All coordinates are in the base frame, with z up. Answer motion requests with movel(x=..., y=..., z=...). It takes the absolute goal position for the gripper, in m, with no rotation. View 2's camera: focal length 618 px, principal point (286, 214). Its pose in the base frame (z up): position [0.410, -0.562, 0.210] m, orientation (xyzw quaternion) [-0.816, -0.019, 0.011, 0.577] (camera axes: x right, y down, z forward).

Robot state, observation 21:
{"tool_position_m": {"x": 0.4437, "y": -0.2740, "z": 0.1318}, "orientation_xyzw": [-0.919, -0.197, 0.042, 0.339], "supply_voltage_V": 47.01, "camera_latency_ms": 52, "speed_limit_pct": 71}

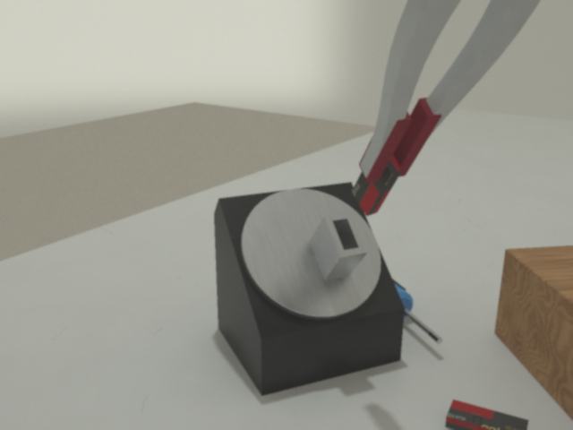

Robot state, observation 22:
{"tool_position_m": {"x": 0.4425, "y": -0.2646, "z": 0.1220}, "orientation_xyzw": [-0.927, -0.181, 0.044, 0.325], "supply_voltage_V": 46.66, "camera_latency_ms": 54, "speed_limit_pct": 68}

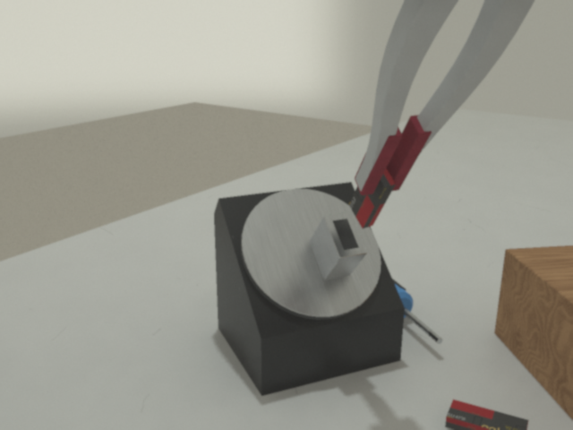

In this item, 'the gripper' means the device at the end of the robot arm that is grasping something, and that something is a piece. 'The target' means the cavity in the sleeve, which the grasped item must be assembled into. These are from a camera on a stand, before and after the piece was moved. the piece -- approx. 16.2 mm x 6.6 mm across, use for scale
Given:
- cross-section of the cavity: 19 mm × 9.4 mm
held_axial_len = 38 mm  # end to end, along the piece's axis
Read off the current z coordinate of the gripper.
0.1220
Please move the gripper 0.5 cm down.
movel(x=0.4425, y=-0.2646, z=0.1170)
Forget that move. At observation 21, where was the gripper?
{"x": 0.4437, "y": -0.2740, "z": 0.1318}
